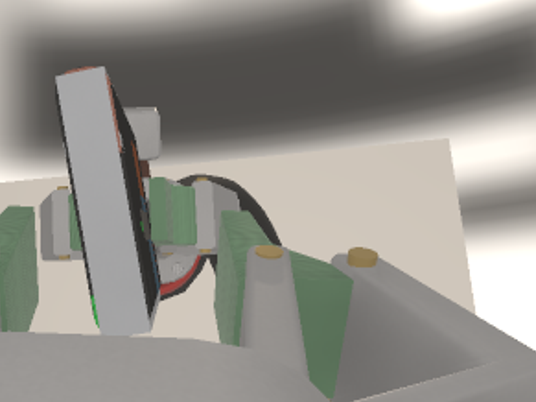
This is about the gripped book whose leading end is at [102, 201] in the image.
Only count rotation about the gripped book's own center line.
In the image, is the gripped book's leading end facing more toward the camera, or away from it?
toward
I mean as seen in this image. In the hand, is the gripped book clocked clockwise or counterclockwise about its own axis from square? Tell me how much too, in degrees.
counterclockwise, 7.3°
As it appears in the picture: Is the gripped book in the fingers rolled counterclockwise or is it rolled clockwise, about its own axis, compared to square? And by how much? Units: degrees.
counterclockwise, 7.3°
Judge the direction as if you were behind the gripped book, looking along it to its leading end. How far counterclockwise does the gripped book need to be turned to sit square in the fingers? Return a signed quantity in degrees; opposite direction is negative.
7.3
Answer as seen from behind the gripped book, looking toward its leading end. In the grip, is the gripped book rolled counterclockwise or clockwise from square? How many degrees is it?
clockwise, 7.3°
